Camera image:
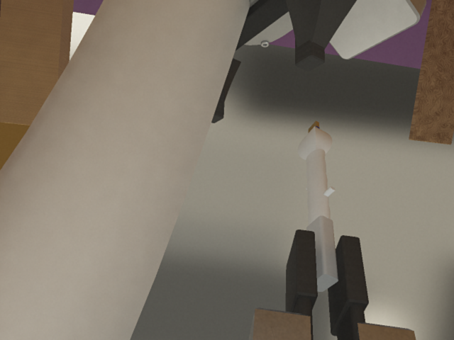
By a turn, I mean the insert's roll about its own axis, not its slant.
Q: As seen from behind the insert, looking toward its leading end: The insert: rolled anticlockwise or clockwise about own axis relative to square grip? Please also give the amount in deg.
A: 25° clockwise
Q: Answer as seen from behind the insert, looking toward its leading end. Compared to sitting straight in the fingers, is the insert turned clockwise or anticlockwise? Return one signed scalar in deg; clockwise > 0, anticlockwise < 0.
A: 25
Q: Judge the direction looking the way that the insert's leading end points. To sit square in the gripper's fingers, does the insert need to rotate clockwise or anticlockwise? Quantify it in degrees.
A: 25° anticlockwise
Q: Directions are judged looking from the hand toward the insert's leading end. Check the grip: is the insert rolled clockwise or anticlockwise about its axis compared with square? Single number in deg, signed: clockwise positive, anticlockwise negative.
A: 25
